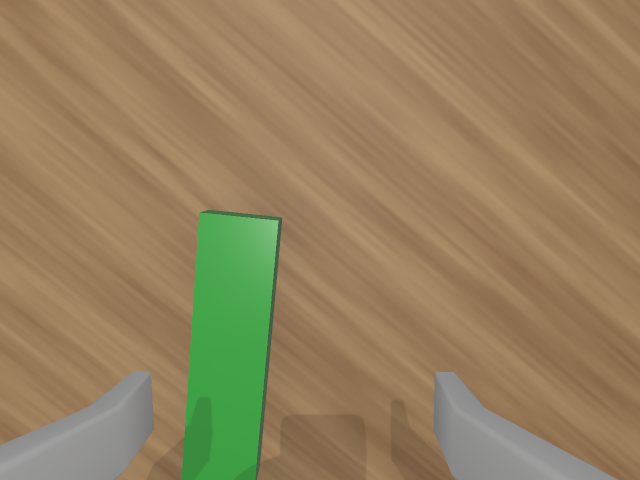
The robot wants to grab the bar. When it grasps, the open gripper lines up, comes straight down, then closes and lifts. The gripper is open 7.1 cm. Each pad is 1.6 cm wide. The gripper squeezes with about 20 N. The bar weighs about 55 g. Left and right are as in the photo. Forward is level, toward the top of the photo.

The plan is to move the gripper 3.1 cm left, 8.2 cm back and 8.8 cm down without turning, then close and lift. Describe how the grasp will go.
It's held firmly, and lifts cleanly.

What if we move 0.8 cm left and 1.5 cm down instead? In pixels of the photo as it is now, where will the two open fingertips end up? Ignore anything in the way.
[145, 376] and [394, 377]

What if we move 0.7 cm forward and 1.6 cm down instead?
[171, 351] and [422, 351]
